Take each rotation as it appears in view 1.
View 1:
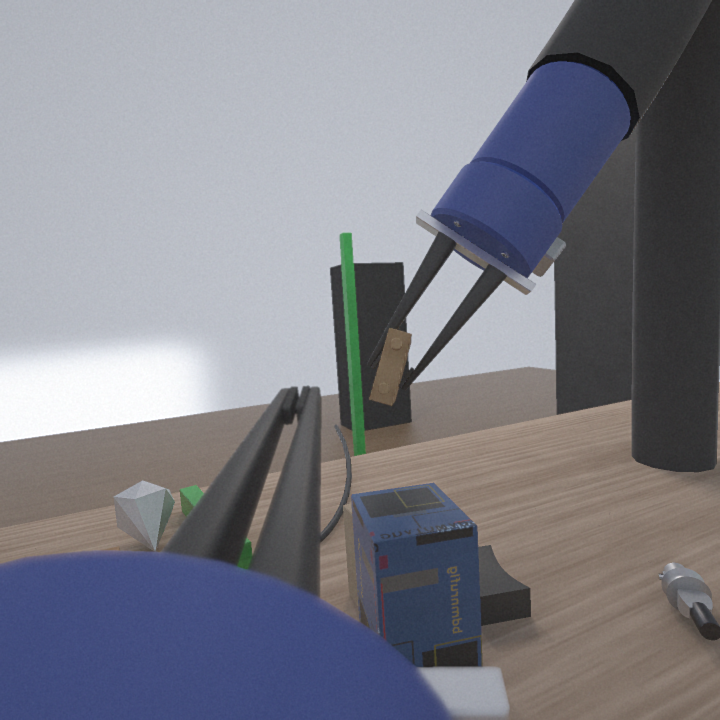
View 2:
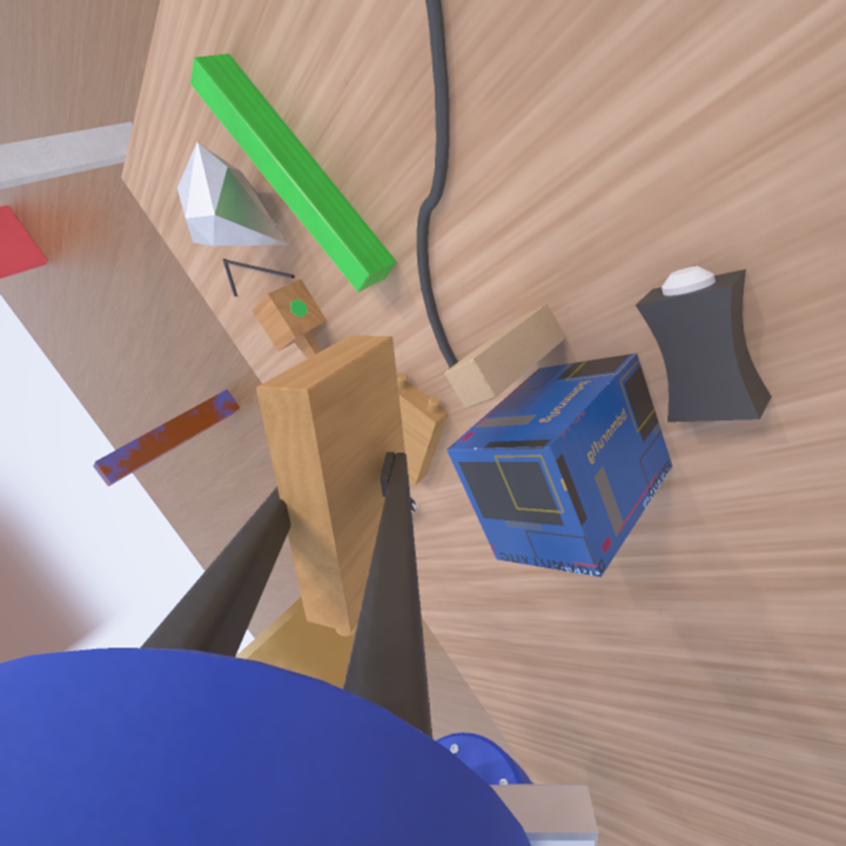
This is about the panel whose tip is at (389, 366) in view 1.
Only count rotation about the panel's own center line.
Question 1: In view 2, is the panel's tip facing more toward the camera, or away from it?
Away

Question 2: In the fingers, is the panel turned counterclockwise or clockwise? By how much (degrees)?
Counterclockwise, 19°
